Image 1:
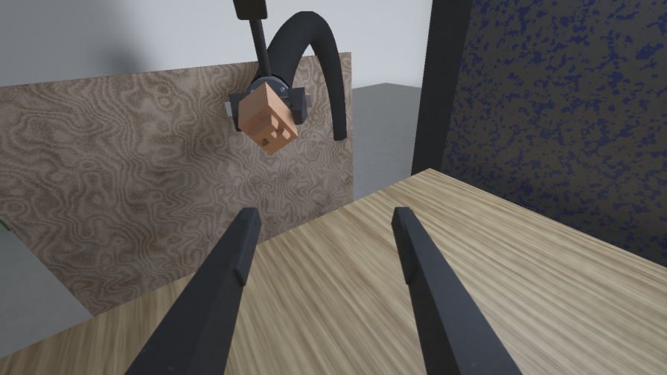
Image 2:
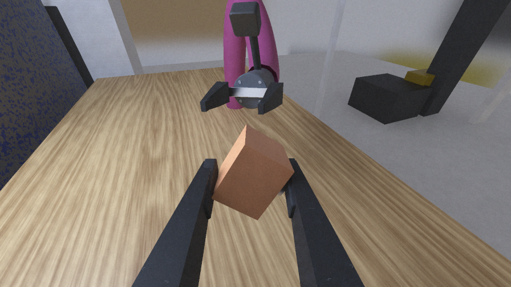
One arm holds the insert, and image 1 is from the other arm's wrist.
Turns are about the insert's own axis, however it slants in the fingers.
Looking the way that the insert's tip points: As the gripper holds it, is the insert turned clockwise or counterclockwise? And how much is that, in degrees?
Clockwise, 31°

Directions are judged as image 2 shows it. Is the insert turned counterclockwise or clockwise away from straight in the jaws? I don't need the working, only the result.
Clockwise

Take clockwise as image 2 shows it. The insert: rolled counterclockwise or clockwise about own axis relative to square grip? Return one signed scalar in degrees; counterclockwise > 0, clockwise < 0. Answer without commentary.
-31
